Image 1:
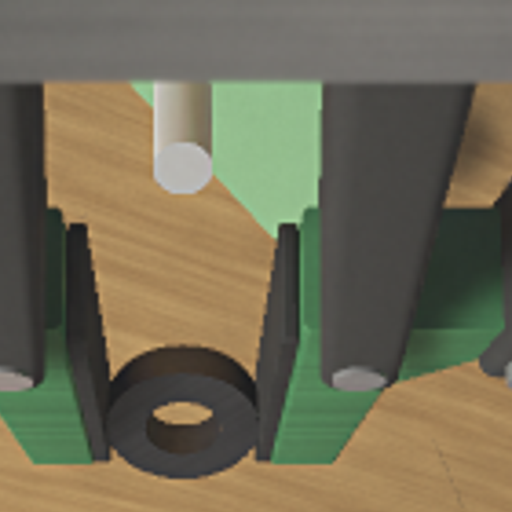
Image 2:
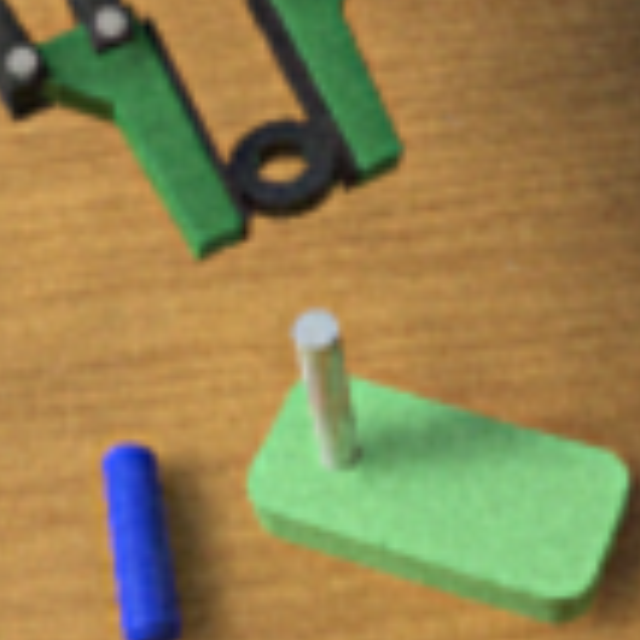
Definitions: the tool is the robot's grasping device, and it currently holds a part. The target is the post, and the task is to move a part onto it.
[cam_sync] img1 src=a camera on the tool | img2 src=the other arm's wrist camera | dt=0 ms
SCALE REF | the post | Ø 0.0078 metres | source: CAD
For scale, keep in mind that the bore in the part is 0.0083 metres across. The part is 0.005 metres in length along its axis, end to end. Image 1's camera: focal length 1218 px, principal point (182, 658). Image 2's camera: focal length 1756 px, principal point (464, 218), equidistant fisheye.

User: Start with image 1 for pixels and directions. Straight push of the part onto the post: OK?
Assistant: Yes. It's lined up and straight, so slide it straight on.
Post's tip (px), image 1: (182, 168)
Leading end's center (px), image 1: (182, 399)
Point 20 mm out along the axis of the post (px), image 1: (182, 273)
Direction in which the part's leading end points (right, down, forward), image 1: [0.00, -0.85, 0.53]
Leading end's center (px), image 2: (285, 178)
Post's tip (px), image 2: (315, 329)
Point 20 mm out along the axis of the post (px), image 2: (301, 259)
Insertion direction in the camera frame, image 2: [0.05, 0.63, 0.78]
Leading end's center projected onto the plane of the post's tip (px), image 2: (316, 329)
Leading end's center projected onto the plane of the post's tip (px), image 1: (182, 170)
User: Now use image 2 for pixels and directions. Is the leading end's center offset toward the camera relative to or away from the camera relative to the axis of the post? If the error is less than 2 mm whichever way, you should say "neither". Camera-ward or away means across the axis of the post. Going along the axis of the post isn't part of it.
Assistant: neither
